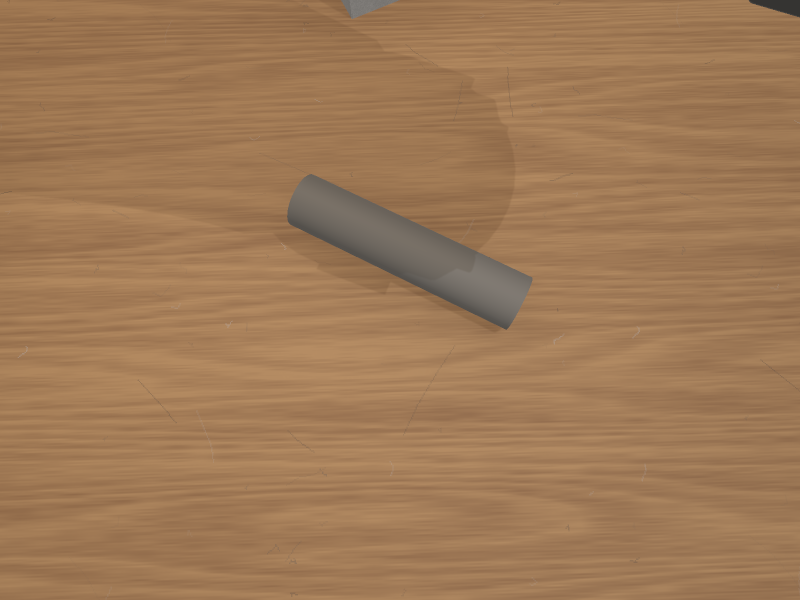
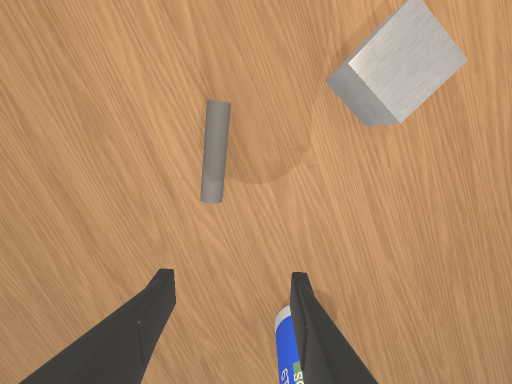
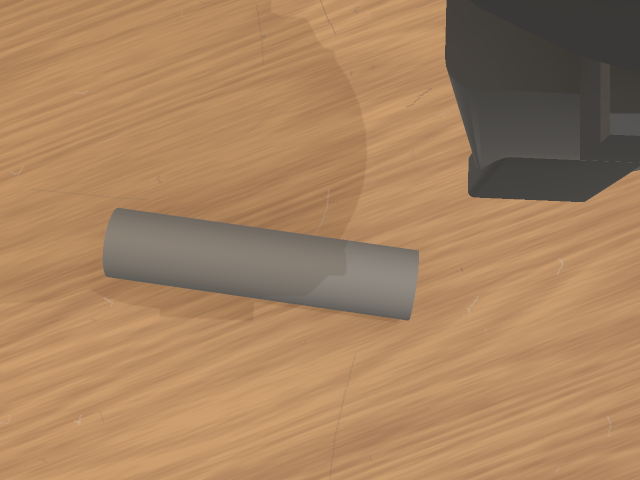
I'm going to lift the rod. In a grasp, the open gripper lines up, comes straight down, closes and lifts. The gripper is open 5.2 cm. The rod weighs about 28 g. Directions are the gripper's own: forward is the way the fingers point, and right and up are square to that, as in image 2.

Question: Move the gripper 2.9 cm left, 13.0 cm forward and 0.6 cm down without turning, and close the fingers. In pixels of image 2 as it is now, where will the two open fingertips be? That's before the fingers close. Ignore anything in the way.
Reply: [191, 209] and [243, 211]

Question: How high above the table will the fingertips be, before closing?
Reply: 0.7 cm

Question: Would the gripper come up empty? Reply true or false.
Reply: true
